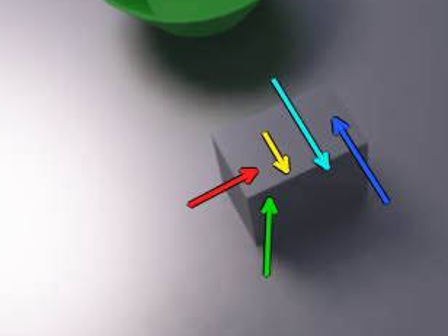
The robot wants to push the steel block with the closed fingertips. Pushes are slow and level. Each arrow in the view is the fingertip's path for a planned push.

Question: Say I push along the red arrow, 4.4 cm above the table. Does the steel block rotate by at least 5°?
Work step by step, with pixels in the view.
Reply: The push goes from (190, 204) to (255, 171).
In the view, it goes mostly right.
The center of mass is at (292, 165). Projected to the push's height, it's at (291, 152).
The push's line passes through the center of mass.
Pushing right, through the center of mass, slides it with almost no turn.
Answer: No.
